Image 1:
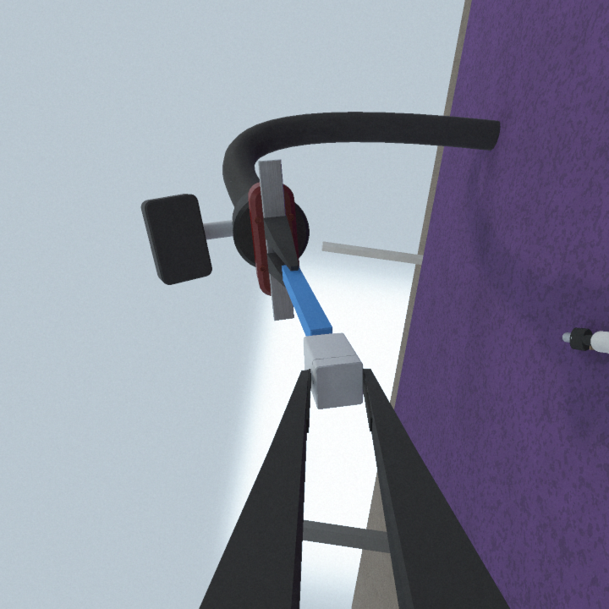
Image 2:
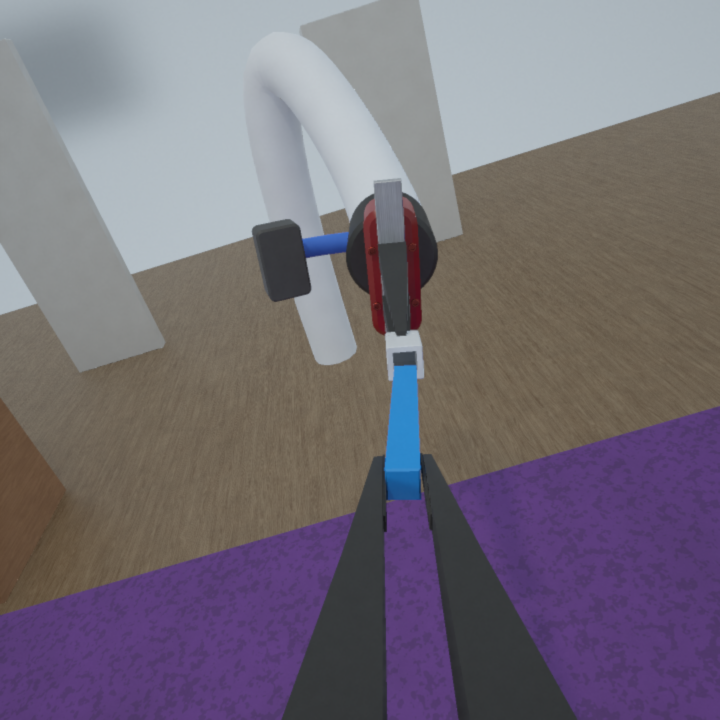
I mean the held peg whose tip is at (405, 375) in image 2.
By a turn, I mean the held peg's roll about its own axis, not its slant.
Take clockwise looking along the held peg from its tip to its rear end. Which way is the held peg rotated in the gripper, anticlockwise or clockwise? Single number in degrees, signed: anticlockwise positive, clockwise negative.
0.0
